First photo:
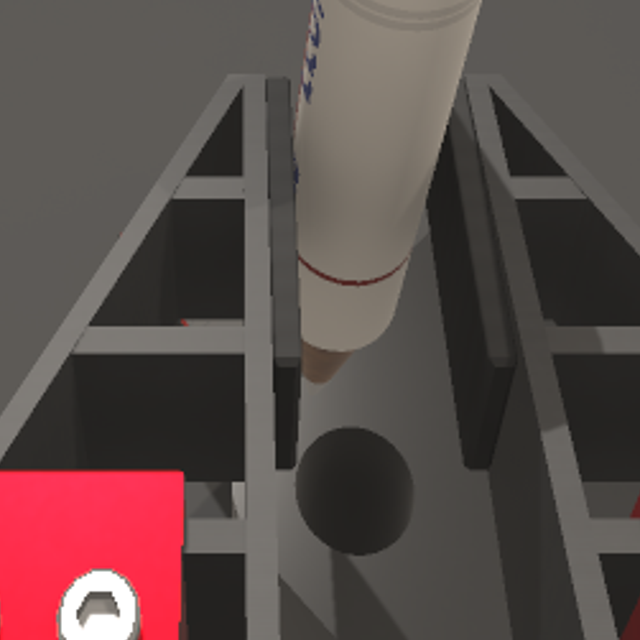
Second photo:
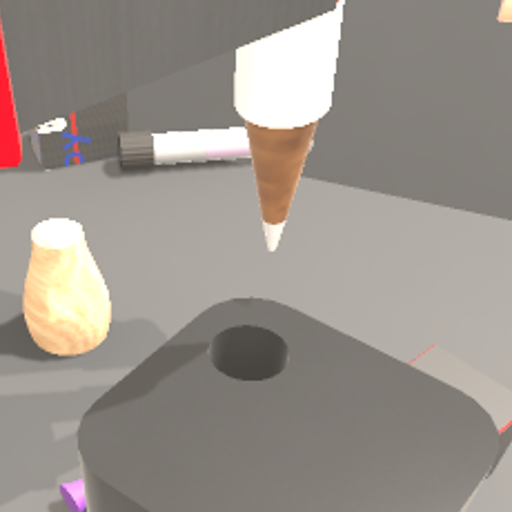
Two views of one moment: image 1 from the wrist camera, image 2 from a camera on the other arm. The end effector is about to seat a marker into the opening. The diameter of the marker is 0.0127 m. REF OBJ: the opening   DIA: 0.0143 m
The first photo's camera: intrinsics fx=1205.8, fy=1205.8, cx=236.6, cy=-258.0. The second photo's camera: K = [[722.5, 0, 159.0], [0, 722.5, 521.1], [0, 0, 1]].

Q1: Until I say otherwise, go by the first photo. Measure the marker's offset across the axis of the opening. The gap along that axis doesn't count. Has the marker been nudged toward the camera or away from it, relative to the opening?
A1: Away from it

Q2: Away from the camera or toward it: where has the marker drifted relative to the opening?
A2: Away from it

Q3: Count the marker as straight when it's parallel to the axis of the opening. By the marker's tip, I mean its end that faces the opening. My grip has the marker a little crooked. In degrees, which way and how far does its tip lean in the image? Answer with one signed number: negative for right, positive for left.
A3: 3.7°

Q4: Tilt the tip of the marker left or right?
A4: Right

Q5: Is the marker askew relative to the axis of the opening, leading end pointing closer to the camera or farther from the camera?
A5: Farther
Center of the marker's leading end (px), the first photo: [313, 389]
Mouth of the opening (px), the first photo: [354, 488]
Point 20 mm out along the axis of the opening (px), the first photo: [364, 402]
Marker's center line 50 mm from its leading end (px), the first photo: [365, 138]
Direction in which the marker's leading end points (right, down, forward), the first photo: [-0.05, 0.78, 0.63]
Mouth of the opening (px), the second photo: [248, 352]
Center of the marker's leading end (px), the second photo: [271, 248]
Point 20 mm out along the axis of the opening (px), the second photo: [261, 253]
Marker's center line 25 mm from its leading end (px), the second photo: [283, 89]
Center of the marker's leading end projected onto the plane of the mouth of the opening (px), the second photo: [260, 330]
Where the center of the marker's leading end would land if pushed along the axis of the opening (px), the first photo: [308, 461]

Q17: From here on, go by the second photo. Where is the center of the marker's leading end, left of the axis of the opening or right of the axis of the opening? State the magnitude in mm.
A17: Right, 1.5 mm

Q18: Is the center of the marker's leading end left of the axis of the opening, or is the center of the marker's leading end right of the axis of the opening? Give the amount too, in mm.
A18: Right, 1.5 mm
